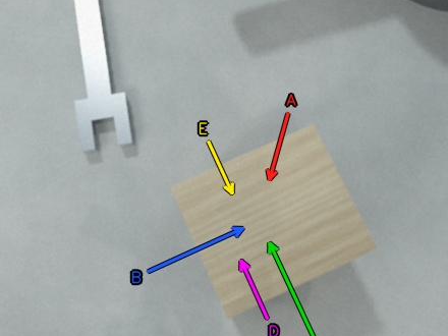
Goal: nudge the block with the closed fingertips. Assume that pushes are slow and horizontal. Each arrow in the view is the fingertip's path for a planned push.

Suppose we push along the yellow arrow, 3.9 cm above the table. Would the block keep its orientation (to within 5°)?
No
